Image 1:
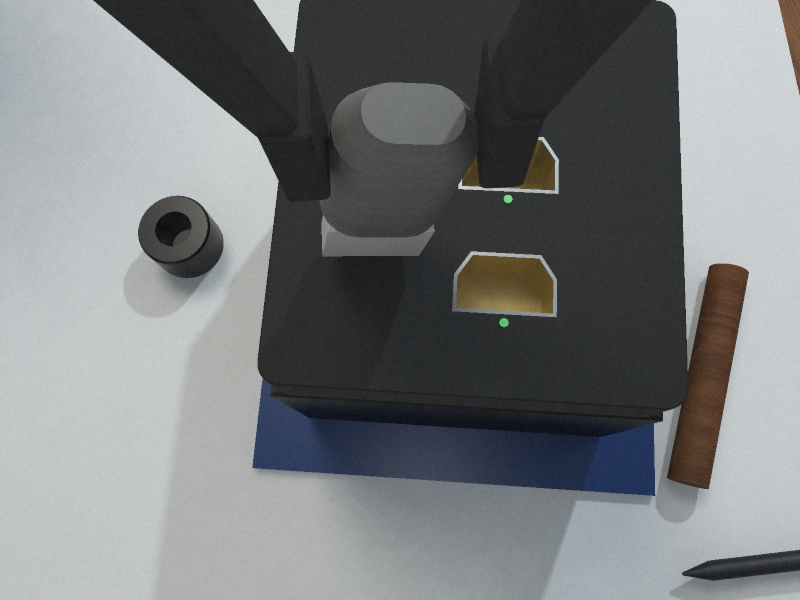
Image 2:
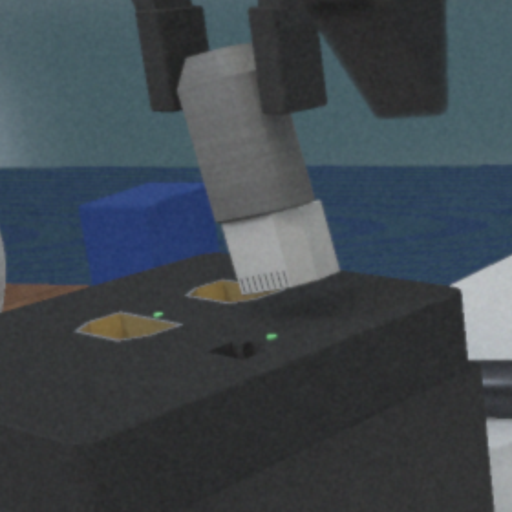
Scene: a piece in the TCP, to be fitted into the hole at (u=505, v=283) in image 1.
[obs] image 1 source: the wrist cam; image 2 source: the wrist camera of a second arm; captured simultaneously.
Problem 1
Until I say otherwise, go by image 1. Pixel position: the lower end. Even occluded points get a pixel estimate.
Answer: [369, 229]
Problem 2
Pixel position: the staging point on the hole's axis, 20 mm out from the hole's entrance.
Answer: [516, 256]
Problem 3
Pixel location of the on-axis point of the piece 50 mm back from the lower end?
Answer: [411, 121]
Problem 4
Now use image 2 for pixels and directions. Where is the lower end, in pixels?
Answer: [286, 284]
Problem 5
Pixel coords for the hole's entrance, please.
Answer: [230, 292]
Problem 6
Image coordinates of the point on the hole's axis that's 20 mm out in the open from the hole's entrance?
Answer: [218, 211]
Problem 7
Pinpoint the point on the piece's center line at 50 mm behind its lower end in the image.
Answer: [223, 62]
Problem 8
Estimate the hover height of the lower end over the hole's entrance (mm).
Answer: 7.7 mm
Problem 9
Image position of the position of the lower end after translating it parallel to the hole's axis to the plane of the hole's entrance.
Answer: [290, 317]
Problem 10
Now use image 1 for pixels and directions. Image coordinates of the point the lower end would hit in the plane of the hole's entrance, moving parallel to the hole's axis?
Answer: [372, 241]
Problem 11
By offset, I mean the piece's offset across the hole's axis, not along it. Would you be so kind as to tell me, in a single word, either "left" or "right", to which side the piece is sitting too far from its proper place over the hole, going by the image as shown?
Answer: left
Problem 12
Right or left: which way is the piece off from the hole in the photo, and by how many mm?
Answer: Left, 30.8 mm
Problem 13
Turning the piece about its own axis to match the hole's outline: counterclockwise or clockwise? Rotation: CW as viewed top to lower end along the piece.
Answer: Clockwise
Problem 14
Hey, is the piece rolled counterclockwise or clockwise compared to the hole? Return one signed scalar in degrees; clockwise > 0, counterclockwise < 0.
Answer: -7
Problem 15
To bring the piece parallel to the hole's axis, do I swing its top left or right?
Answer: Left
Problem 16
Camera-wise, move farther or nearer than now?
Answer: Nearer
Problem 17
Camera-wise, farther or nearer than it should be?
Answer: Farther
